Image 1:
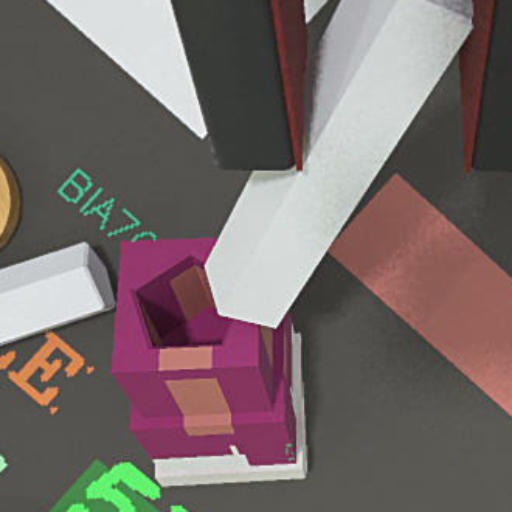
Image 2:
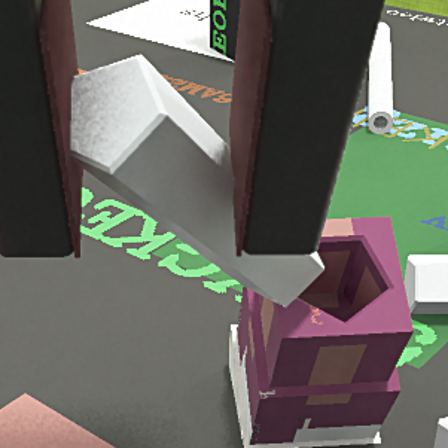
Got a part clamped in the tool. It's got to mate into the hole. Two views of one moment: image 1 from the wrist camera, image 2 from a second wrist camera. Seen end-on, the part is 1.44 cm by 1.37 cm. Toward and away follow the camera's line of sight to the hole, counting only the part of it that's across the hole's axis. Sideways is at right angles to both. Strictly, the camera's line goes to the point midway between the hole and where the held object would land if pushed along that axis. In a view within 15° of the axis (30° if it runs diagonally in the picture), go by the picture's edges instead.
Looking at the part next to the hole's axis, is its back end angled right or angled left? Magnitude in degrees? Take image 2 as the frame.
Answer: left, 21°
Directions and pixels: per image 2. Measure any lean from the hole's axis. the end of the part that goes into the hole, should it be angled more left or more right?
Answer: left
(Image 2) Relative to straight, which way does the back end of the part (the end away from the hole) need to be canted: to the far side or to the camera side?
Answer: Far side
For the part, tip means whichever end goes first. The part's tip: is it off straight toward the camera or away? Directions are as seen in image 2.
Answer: Away, by 20°.
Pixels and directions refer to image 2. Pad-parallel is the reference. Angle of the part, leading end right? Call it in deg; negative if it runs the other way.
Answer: 26
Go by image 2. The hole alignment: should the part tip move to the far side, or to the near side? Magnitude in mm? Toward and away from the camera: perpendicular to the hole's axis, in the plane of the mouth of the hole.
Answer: far side, 3.0 mm
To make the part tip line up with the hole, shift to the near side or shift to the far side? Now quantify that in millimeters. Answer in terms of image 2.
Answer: far side, 3.0 mm
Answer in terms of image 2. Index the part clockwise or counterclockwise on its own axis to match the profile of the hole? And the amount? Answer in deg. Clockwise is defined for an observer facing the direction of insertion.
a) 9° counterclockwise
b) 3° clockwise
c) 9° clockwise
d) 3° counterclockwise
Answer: d
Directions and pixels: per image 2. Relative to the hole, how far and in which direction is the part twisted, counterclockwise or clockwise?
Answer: It's twisted 3° clockwise.
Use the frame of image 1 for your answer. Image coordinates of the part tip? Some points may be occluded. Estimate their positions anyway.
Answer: [248, 291]
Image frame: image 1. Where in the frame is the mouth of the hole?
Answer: [188, 301]
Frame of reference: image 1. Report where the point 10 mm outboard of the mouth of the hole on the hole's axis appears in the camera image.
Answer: [175, 271]
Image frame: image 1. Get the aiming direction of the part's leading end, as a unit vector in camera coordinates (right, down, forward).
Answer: [-0.47, 0.55, 0.69]
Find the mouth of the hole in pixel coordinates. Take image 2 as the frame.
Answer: [337, 275]
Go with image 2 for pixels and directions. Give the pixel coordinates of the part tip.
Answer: [282, 265]
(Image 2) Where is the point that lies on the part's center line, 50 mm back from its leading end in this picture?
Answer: [148, 147]
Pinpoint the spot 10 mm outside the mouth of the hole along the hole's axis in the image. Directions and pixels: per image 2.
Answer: [347, 243]
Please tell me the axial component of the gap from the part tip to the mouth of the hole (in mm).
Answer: 3.4 mm
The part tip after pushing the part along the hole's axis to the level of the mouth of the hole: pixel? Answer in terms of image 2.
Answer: [280, 275]
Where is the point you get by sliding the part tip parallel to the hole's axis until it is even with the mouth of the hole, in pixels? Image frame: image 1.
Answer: [250, 301]
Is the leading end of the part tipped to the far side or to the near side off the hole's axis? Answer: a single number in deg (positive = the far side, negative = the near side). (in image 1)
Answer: -1
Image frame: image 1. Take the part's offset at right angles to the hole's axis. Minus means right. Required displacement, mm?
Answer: 9.1 mm
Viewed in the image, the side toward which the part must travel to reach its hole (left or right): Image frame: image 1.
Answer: Left
